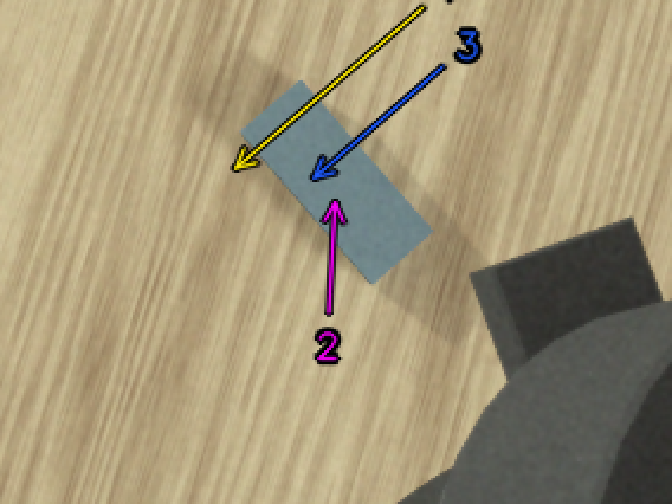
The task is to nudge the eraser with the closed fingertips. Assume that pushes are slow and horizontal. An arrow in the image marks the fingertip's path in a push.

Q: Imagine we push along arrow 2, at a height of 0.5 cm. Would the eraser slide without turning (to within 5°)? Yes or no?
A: No
